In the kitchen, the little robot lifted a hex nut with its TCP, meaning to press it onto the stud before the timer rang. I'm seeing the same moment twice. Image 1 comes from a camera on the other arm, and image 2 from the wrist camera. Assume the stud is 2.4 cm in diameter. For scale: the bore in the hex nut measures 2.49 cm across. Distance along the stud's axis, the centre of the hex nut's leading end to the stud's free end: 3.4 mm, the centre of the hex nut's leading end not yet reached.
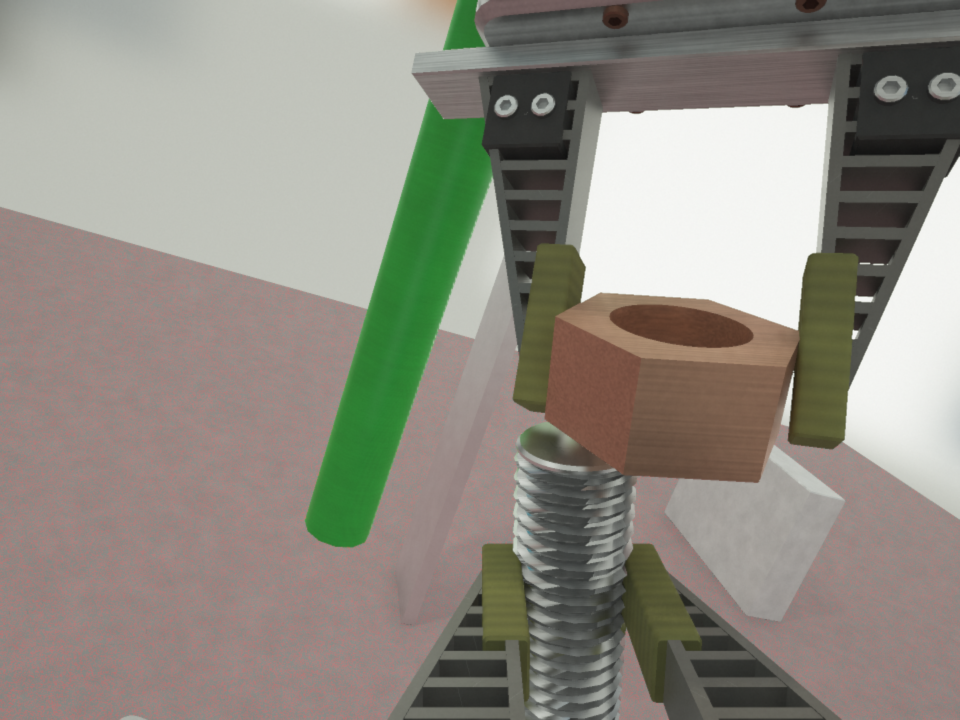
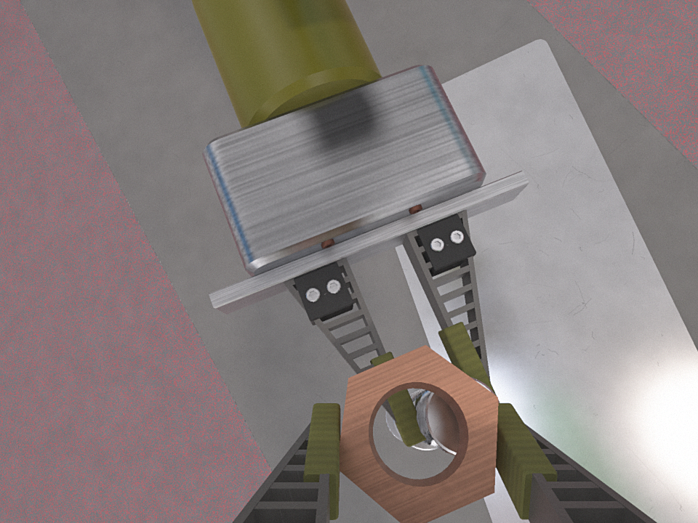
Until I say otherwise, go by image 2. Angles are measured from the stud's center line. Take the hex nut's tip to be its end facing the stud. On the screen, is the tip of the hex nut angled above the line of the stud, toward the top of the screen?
No
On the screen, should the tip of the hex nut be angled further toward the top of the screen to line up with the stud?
Yes
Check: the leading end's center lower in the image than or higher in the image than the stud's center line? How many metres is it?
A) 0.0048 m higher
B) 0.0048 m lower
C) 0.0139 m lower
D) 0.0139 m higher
B
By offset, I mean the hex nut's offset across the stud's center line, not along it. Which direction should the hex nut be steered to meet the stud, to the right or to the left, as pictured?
It should be steered to the right.
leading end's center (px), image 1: (661, 427)
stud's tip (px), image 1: (576, 441)
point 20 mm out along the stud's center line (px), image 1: (581, 340)
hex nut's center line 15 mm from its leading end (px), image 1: (674, 352)
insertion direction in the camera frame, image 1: [0.00, 0.95, 0.30]
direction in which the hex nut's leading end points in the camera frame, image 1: [-0.06, 0.93, 0.35]
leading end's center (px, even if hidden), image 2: (415, 432)
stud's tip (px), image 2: (464, 415)
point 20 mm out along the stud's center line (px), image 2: (480, 415)
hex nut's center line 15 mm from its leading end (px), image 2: (417, 432)
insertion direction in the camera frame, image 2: [0.02, 0.30, 0.96]
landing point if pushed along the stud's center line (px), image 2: (414, 432)
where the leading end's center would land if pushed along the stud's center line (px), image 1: (660, 444)
